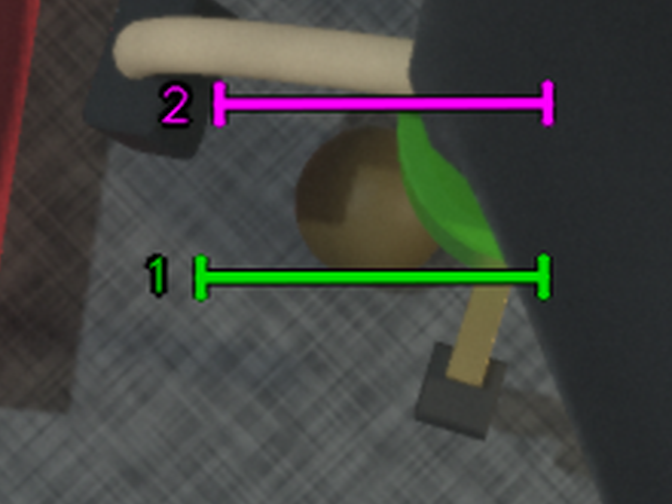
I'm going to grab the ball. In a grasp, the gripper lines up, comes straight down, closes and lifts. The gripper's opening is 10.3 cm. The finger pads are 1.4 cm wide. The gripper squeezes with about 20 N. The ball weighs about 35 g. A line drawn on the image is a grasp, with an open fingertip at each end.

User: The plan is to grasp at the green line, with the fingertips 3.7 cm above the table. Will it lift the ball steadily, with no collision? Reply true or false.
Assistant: false
